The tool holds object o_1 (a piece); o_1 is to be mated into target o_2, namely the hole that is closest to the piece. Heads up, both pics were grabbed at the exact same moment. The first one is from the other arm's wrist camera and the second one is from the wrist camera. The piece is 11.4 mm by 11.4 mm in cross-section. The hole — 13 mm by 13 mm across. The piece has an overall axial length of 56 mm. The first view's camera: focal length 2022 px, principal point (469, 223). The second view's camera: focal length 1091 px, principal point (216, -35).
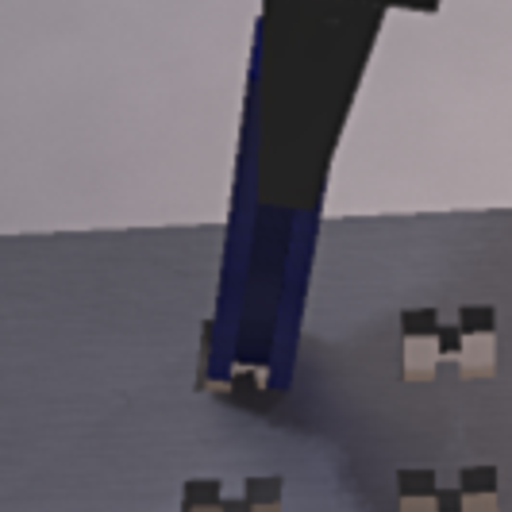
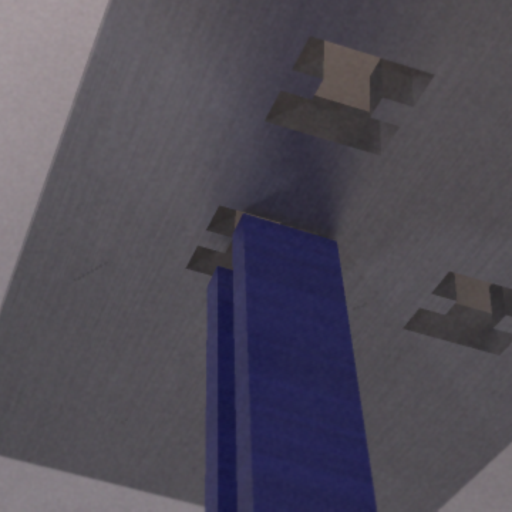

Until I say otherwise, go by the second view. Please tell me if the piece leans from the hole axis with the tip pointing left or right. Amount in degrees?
Left, 5°
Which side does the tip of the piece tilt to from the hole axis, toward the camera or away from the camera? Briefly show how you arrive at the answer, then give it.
If it were straight, the piece would be seen about 54° from end-on
It's seen about 41° from end-on
Its back end leans 54 - 41 = 13° toward the camera, so its tip points away from the camera
=> Away
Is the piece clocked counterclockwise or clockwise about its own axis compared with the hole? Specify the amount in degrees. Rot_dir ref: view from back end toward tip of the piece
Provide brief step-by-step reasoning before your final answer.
Across its tip, its midline runs from (228, 248) to (313, 274)
Matched to the hole, that would run from (227, 250) to (314, 273)
So it's rolled about 2° clockwise
=> Clockwise, 2°
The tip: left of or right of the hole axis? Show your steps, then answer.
Tip at (271, 261), hole at (254, 252)
Gap along the axis ≈ 1.5 mm
Pushed straight in, it lands at (271, 250)
Its miss has a component of 16.9 px right
Scale that way ≈ 8.66 px/mm
Offset = 16.9 / 8.66 = 2.0 mm
=> Right
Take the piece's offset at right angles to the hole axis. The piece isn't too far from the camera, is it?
No, it isn't.
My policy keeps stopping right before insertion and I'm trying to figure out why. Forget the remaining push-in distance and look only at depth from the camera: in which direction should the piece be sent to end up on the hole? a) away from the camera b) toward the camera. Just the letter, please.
a
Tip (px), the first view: (251, 354)
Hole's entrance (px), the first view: (245, 353)
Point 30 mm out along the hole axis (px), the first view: (209, 199)
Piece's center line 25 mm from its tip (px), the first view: (271, 232)
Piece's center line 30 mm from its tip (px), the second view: (286, 490)
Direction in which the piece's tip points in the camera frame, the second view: [0.00, -0.44, 0.90]
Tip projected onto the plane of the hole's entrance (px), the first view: (253, 361)
